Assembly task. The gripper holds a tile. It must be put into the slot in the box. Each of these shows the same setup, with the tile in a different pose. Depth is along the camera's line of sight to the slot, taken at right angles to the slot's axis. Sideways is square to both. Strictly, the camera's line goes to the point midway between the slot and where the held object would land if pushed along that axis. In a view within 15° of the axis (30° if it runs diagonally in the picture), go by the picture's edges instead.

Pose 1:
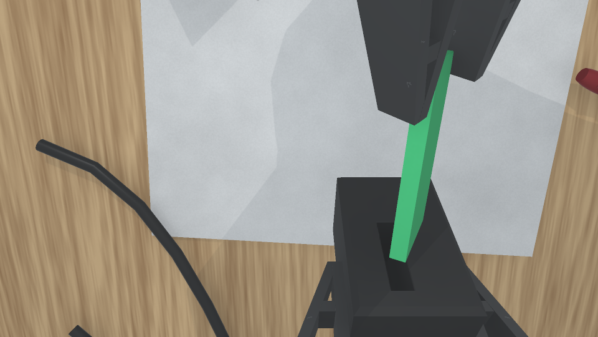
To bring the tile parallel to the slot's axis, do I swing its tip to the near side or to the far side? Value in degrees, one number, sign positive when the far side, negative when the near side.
14

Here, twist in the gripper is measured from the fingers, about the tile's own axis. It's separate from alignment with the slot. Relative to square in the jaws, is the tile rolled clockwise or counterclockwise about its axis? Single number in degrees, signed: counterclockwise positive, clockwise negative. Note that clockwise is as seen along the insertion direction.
18

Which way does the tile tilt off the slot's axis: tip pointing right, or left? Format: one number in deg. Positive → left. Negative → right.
-4

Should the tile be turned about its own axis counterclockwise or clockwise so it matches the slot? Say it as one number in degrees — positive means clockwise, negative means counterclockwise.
-27
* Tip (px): [407, 238]
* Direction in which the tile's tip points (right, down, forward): [-0.03, 0.91, 0.41]

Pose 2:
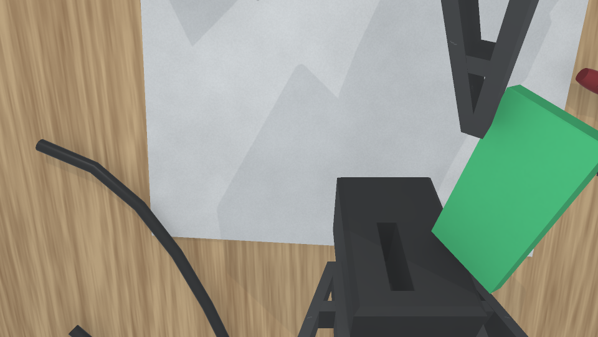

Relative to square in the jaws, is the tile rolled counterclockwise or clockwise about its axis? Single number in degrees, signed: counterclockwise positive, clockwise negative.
-26

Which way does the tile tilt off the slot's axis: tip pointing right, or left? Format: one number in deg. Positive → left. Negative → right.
7

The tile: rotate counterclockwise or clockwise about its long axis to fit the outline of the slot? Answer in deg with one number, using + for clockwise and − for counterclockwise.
28
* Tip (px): [463, 258]
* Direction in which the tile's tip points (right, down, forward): [-0.11, 0.74, 0.66]

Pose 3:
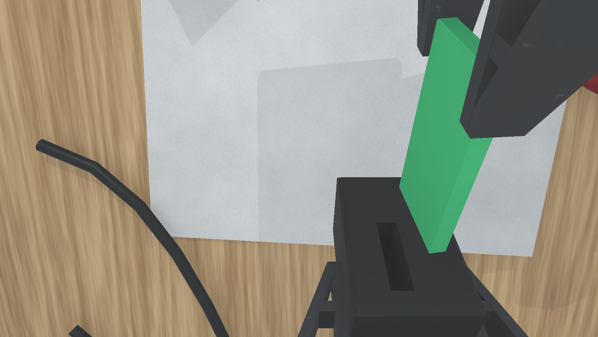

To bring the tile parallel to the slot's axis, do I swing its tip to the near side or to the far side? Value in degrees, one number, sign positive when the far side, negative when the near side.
-5

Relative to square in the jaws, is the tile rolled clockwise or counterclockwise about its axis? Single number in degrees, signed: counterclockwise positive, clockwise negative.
5

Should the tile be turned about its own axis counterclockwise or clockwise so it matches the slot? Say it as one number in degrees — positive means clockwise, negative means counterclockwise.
8
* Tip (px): [420, 217]
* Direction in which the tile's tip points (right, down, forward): [0.02, 0.72, 0.69]

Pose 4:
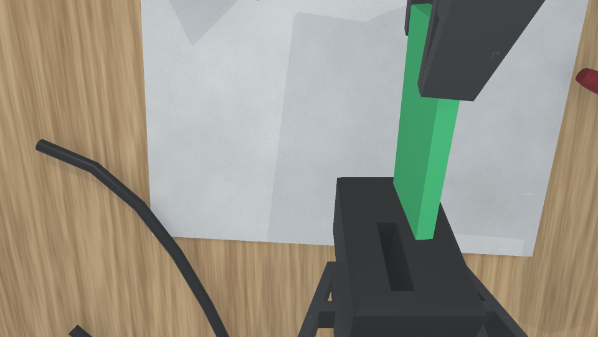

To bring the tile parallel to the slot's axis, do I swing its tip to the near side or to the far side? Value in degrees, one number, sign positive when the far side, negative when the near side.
2

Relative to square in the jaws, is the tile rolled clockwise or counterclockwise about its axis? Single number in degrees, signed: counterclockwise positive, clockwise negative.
9

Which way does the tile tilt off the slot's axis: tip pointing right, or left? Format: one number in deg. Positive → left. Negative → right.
-4

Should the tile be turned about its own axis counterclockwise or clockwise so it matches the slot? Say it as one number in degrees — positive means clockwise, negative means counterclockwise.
2
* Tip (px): [411, 209]
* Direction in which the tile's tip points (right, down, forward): [0.06, 0.82, 0.58]

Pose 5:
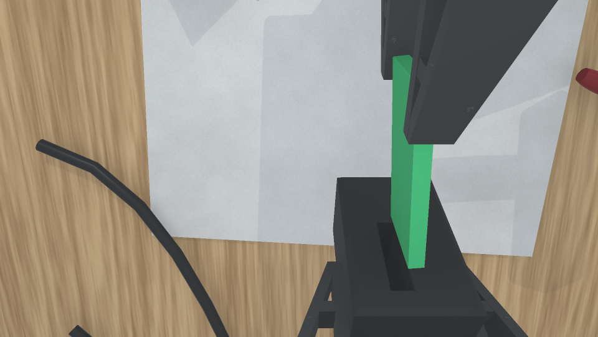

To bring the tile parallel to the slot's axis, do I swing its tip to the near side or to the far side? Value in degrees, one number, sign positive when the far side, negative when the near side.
6

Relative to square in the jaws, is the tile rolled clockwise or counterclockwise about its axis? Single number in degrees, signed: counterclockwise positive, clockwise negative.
0

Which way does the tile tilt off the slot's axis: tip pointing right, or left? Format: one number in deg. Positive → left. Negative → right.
-9

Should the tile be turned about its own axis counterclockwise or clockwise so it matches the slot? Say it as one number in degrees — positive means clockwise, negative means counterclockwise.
0
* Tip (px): [406, 240]
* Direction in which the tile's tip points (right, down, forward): [0.11, 0.86, 0.49]

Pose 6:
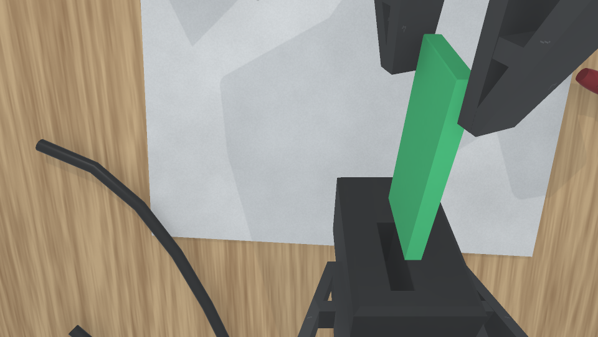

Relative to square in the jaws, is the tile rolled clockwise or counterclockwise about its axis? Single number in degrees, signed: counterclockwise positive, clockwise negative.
-22

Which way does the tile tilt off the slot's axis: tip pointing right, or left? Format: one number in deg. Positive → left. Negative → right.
1

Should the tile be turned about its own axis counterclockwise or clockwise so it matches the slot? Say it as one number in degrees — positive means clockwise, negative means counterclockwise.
0
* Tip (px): [403, 226]
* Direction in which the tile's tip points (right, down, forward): [-0.01, 0.78, 0.63]

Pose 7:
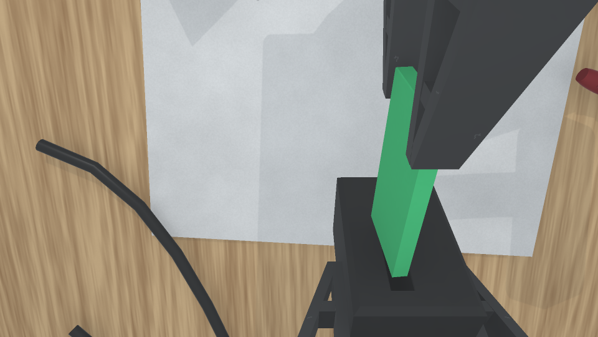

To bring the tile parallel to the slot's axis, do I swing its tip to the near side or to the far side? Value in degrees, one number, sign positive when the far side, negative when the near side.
0

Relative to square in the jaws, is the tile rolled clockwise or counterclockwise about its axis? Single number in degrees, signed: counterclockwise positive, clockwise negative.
6

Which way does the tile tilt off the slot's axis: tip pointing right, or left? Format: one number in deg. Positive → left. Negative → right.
0

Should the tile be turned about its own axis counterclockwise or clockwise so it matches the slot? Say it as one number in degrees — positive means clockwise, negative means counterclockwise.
6
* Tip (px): [387, 244]
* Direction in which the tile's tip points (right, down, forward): [0.00, 0.78, 0.63]

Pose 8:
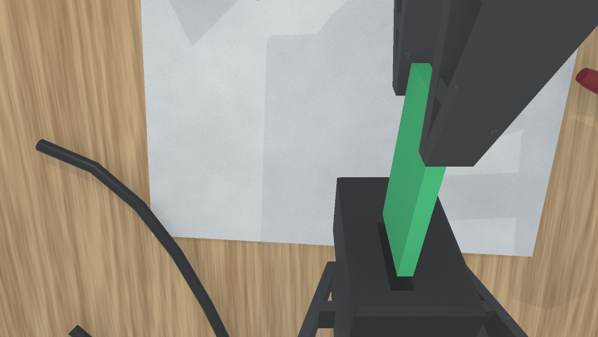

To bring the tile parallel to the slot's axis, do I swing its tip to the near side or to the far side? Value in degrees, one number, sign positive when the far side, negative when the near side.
0

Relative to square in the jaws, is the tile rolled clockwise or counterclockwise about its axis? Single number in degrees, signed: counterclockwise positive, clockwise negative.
0

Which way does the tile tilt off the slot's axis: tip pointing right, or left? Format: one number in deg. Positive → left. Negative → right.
0

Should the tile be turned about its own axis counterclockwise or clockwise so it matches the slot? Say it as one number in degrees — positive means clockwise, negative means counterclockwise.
0
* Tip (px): [396, 243]
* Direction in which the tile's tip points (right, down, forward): [0.00, 0.78, 0.63]
